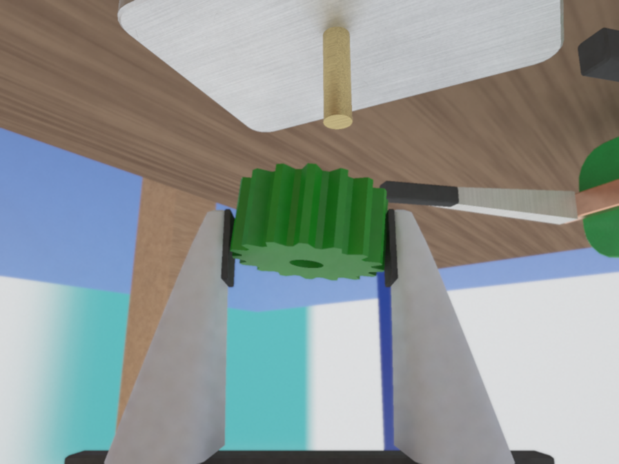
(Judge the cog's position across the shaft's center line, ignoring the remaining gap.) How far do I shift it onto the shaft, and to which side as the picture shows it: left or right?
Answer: 6.6 mm to the right

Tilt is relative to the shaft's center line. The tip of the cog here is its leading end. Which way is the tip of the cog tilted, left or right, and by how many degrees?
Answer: Right, 6 degrees

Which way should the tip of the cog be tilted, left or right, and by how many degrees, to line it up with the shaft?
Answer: Left, 6 degrees

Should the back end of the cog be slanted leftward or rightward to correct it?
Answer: It should be slanted rightward.

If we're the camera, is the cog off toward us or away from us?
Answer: toward us

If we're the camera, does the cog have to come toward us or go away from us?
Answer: away from us
